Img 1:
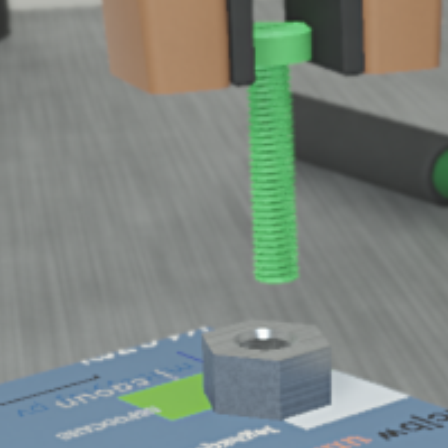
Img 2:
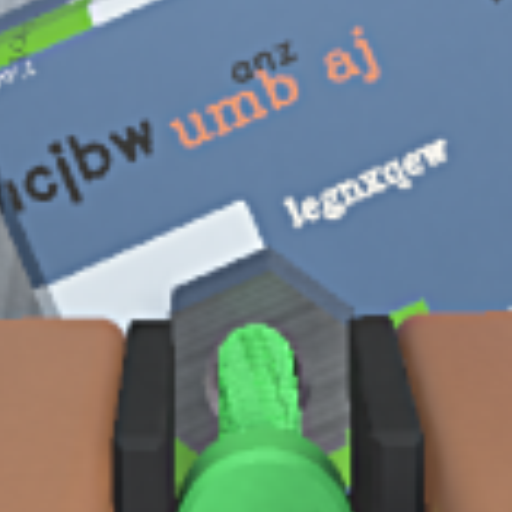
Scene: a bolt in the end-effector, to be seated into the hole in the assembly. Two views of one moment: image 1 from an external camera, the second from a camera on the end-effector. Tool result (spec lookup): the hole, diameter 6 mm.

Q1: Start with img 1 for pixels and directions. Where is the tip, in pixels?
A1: [276, 277]
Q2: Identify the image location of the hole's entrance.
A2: [265, 339]
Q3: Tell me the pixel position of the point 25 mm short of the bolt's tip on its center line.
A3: [267, 55]
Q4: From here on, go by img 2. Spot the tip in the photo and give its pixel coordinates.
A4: [255, 360]
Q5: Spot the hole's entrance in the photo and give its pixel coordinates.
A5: [258, 380]
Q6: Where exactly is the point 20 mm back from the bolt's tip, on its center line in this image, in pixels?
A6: [262, 481]
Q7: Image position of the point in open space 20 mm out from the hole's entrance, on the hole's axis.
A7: [262, 481]
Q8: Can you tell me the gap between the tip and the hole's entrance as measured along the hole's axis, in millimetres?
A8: 8.3 mm
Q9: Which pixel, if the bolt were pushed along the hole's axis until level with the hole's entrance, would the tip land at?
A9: [254, 326]
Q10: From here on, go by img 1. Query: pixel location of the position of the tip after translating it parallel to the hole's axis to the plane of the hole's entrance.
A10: [278, 349]
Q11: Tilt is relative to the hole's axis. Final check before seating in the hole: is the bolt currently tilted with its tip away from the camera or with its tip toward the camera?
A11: It is tilted with its tip 2° toward the camera.
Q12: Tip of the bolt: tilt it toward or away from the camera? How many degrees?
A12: Away, 2°
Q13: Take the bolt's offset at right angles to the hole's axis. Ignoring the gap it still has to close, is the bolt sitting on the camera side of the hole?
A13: Yes
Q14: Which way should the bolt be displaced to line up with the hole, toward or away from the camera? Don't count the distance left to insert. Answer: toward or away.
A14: away
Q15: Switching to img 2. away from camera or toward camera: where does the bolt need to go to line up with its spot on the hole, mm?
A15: away from camera, 3.8 mm
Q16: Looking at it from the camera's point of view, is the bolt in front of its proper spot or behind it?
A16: front
